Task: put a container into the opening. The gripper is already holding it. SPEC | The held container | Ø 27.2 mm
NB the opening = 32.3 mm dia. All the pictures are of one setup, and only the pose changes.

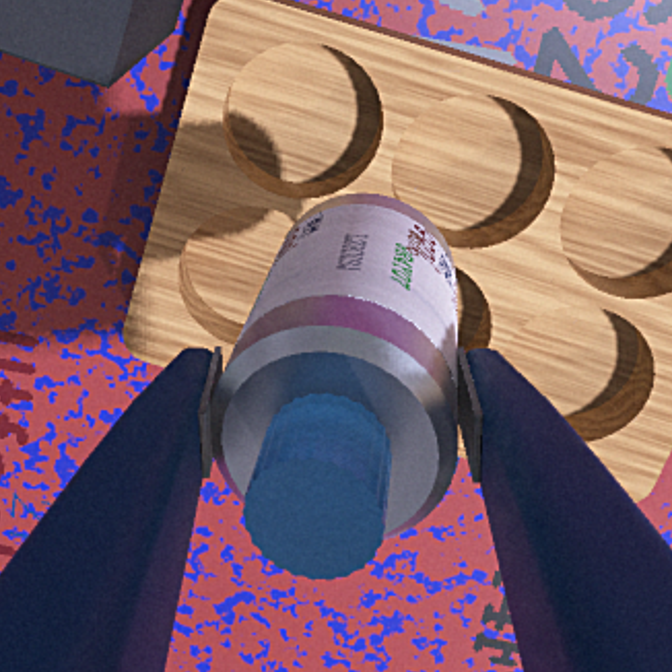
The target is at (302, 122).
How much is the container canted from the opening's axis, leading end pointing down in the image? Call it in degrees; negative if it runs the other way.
-0.9

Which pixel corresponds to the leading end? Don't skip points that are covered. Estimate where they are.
(365, 272)

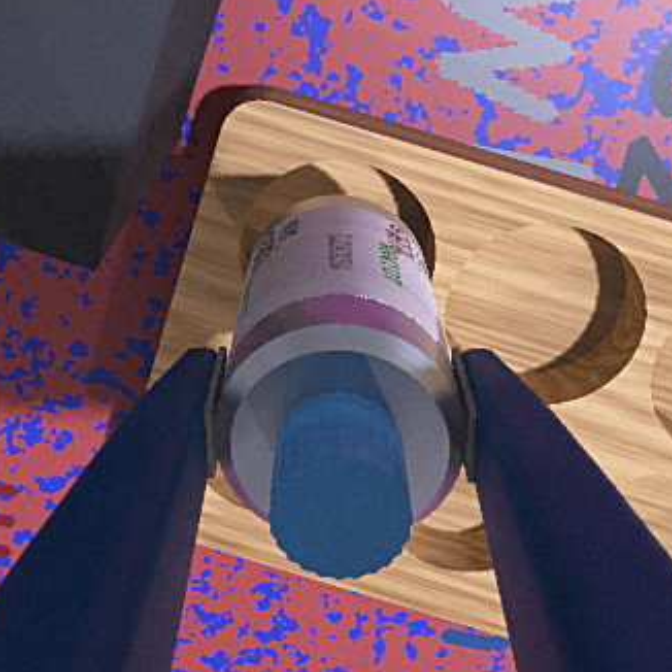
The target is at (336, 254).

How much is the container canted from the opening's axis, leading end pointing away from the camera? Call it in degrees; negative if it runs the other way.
0.0

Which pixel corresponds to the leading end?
(336, 274)

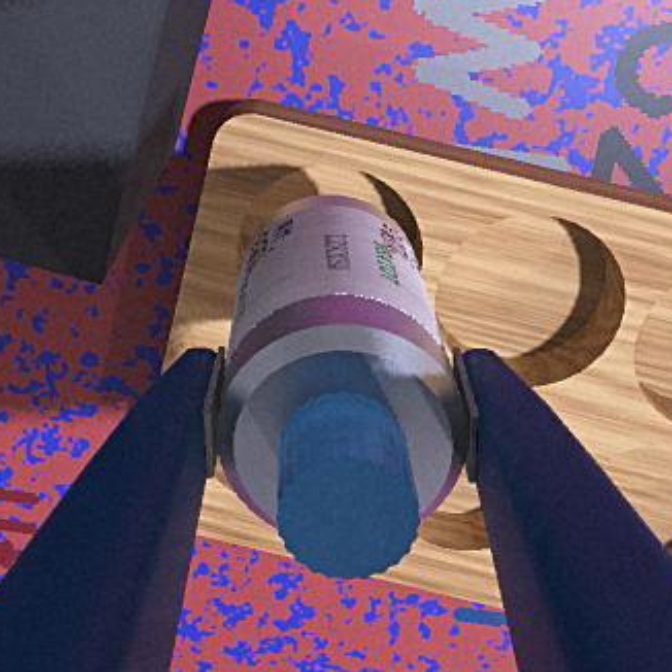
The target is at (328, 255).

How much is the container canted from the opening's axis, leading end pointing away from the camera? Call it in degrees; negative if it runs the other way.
-0.1

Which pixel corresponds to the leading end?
(327, 274)

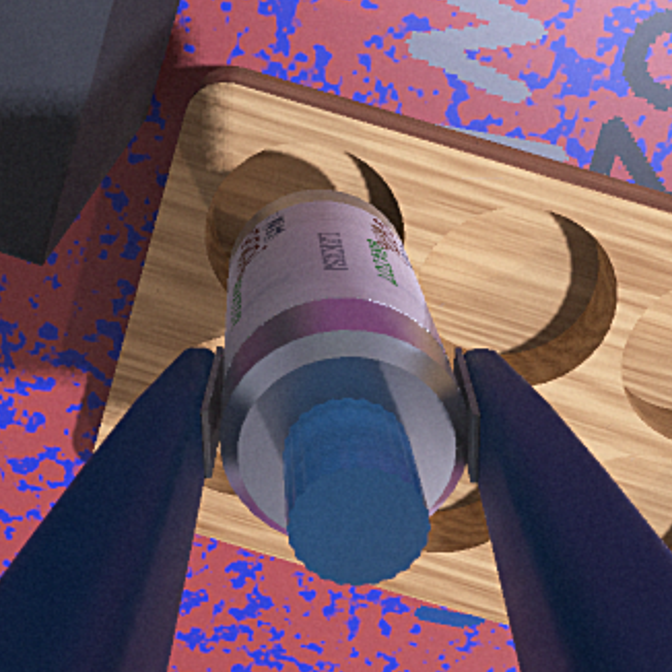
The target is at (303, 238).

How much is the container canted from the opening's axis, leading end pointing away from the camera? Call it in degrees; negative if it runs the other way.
0.5

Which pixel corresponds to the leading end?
(316, 267)

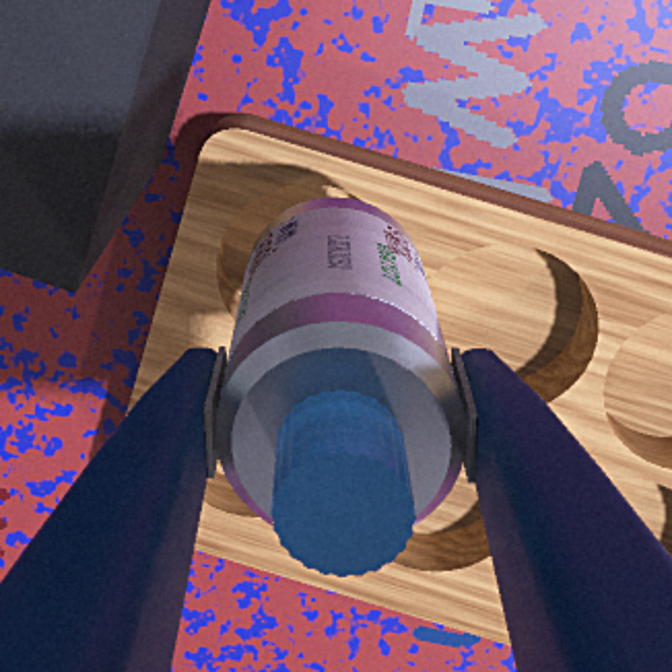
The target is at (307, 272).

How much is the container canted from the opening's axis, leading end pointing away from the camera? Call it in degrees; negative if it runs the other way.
0.5

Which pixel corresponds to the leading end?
(333, 276)

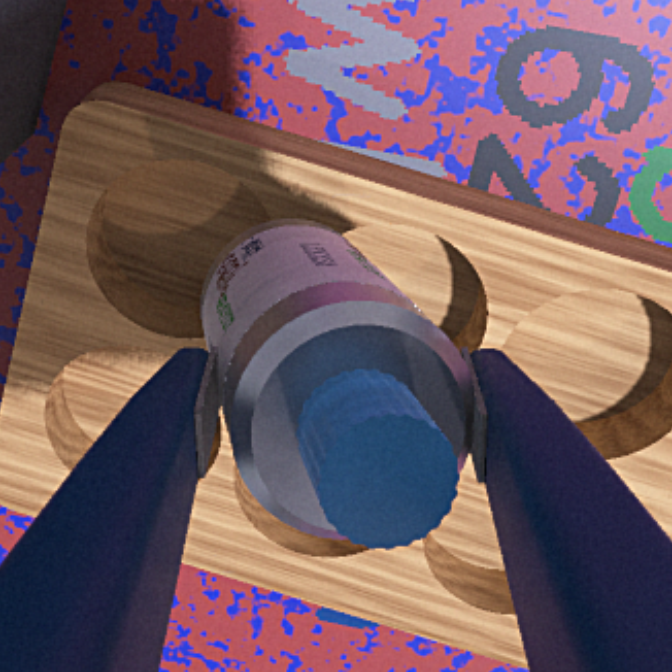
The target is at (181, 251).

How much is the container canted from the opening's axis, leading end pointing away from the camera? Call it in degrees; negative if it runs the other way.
13.8

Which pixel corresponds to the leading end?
(286, 301)

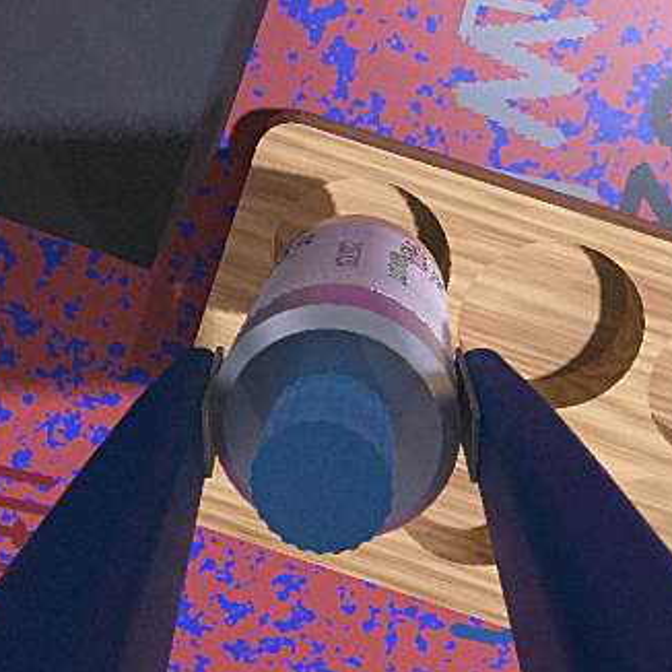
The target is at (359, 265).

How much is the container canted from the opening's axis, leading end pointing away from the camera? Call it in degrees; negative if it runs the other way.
5.0

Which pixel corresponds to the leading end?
(356, 296)
